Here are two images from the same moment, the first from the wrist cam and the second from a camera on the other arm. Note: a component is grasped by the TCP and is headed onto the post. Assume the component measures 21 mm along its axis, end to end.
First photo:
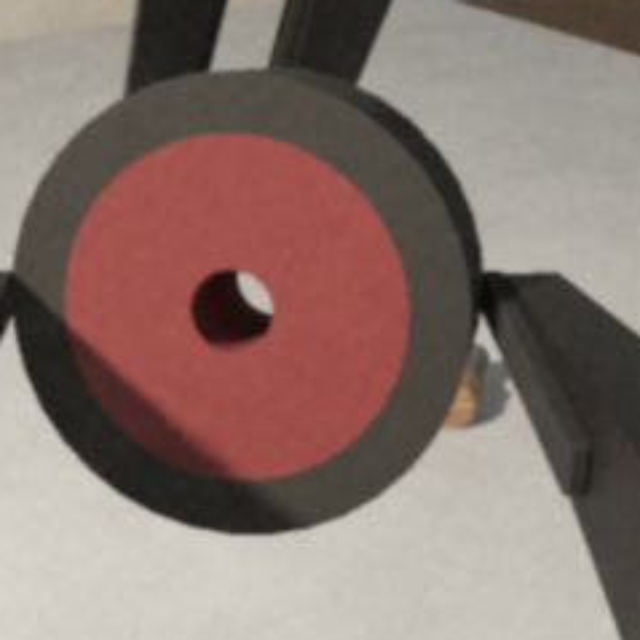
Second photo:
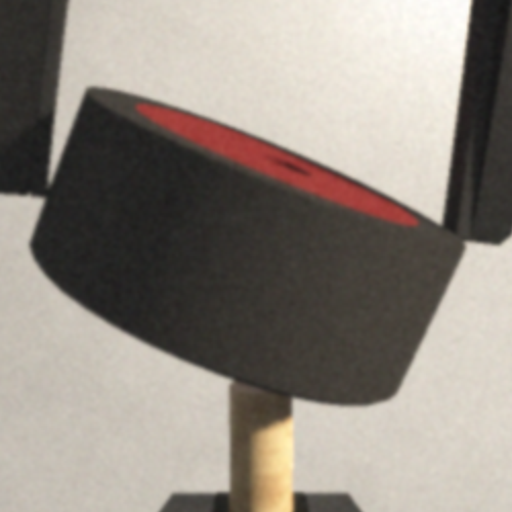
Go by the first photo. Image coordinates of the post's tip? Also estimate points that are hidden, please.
[217, 247]

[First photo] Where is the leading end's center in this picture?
[274, 277]

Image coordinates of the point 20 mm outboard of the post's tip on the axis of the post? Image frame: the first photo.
[235, 303]

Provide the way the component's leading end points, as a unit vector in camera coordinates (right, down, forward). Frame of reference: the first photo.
[0.23, -0.07, 0.97]

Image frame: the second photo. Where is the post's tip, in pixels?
[261, 385]

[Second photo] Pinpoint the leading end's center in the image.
[215, 311]

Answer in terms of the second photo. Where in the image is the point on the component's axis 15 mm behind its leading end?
[260, 204]

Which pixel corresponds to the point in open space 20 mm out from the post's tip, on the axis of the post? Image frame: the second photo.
[261, 234]

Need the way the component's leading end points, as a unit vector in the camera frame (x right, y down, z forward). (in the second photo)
[-0.38, 0.87, 0.32]

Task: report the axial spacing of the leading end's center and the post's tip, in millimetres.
10.1 mm

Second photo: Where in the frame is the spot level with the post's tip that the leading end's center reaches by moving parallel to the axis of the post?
[216, 387]

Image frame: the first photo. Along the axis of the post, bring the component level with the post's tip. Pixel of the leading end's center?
[263, 250]

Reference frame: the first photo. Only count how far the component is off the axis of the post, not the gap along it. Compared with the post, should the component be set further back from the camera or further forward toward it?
Further forward

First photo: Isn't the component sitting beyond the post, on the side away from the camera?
Yes

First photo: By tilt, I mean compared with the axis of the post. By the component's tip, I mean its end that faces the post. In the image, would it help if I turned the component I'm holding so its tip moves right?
No

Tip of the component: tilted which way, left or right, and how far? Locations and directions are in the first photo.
16.3° to the right

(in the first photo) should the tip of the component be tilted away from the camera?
no

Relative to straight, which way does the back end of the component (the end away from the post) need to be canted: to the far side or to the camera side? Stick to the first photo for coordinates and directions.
Far side

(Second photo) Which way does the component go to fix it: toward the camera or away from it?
Away from the camera, 0.7 mm.

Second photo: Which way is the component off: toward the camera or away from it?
Toward the camera, 0.7 mm.
